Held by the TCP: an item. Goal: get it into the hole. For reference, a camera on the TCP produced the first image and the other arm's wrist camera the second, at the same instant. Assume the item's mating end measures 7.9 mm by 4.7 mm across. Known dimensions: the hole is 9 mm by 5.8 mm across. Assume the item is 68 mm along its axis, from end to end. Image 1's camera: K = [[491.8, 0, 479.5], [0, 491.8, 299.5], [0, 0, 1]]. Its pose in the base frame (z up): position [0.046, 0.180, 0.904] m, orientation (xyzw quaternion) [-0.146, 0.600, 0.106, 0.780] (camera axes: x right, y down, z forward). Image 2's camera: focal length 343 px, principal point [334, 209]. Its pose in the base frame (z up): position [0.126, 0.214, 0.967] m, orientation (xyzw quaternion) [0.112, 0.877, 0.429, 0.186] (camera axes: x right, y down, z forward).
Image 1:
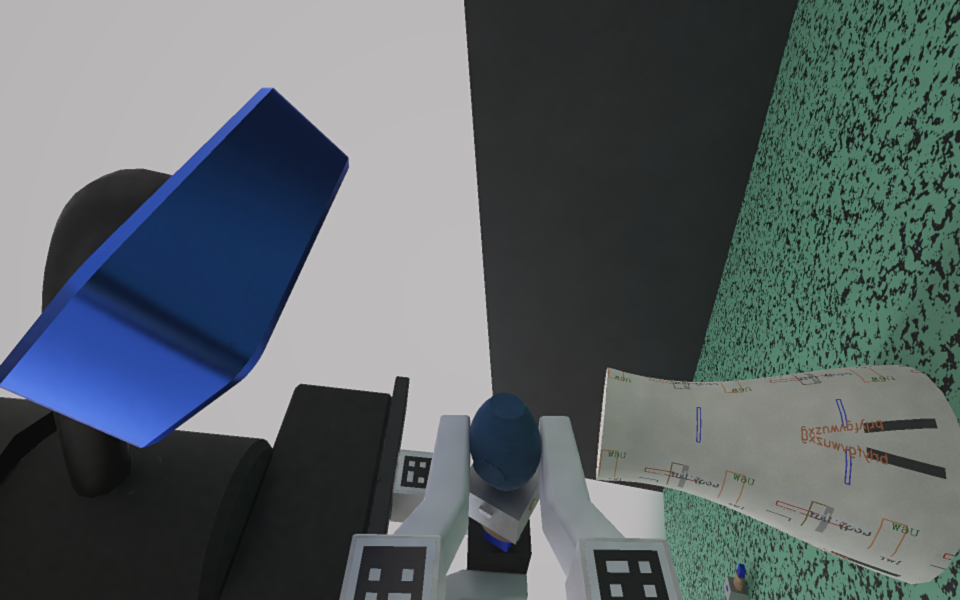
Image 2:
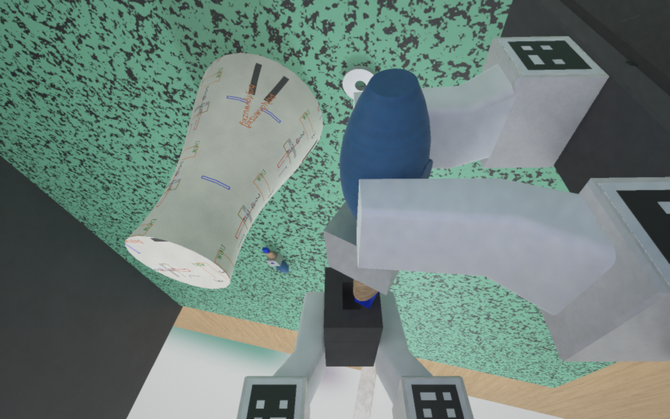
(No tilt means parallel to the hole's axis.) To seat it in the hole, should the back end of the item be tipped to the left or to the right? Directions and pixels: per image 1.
right
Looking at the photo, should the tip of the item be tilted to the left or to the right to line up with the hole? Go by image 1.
To the left.
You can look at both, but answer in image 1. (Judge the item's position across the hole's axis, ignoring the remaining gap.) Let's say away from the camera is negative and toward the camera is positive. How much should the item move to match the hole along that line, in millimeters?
-5 mm
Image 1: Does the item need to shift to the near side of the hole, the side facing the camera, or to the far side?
far
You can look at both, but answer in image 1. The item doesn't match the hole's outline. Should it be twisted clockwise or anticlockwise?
anticlockwise
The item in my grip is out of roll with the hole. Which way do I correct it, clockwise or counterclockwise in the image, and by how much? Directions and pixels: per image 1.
Counterclockwise, by 30°.
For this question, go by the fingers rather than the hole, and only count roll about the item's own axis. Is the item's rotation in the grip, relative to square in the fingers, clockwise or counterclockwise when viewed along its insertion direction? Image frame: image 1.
Clockwise
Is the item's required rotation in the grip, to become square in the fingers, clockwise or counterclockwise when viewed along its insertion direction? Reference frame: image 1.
Counterclockwise
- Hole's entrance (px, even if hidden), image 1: [499, 525]
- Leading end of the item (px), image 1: [499, 539]
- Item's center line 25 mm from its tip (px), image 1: [501, 499]
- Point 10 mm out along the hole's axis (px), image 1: [501, 511]
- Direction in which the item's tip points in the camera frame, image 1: [0.00, 0.76, 0.65]
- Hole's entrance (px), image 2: [352, 295]
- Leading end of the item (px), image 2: [367, 294]
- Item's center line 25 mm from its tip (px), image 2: [373, 246]
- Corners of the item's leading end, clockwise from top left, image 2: [366, 280], [380, 287], [368, 309], [354, 301]
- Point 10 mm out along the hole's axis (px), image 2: [353, 277]
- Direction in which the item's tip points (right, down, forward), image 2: [0.02, 0.65, 0.76]
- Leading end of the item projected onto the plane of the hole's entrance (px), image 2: [367, 296]
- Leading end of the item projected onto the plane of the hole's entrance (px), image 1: [499, 540]
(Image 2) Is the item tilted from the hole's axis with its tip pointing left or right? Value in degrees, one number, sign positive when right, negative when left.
1
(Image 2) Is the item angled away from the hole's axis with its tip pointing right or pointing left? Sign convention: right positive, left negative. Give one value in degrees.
1
